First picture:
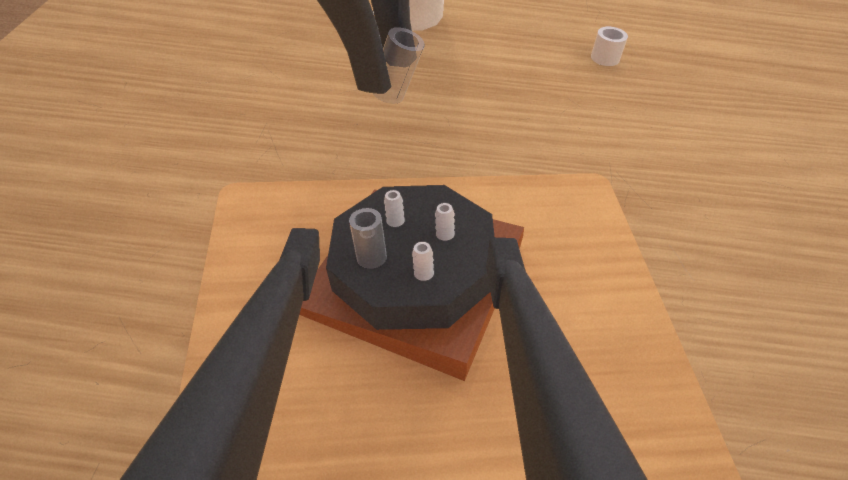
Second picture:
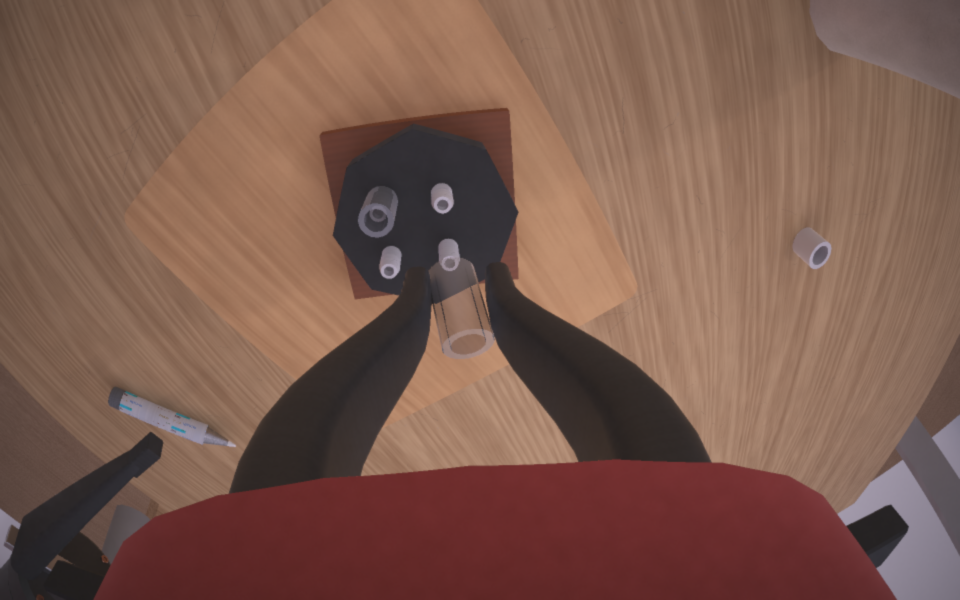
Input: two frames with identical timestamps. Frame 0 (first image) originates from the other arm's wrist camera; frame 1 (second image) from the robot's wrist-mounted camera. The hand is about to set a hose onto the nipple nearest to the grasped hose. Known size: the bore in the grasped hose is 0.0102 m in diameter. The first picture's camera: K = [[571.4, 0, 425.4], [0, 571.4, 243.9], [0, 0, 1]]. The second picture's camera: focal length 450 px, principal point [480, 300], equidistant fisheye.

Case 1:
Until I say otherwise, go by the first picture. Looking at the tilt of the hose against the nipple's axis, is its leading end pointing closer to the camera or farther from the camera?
farther
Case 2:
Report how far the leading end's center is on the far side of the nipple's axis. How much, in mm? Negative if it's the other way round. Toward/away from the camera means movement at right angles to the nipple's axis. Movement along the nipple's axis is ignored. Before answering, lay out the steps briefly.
The first picture: leading end at [386, 92], nipple at [392, 195]
The second picture: leading end at [450, 273], nipple at [442, 205]
Let g be the gap along the axis, d the offset away from the first picture's camera, and s the offset to the right in the first picture
s ≈ 2.6 mm
In the first picture it looks 44.1 mm out along the axis: 0.75 g + 0.66 d = 44.1
In the second picture it looks 0.3 mm across the axis (right is positive): 0.86 d + 0.51 s = 0.3
Solving: g = 59.8 mm, d = -1.2 mm
So: -1.2
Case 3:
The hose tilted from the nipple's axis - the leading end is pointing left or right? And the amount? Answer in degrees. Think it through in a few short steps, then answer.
Leading end at [386, 92]
20 mm back along its center line: [401, 53]
If it were straight, that would be at [382, 49]
The difference has a component of 18.6 px right
At about 2.46 px/mm, that's 18.6 / 2.46 = 7.6 mm
Its back end leans asin(7.6 / 20) = 22° that way, so its leading end points left
So: left, 22°
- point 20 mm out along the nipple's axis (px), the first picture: [389, 164]
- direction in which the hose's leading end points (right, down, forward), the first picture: [-0.34, 0.60, 0.72]
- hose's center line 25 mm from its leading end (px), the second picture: [467, 339]
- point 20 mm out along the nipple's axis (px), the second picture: [444, 220]
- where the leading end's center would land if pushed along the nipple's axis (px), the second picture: [444, 211]
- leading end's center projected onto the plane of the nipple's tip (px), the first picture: [398, 196]
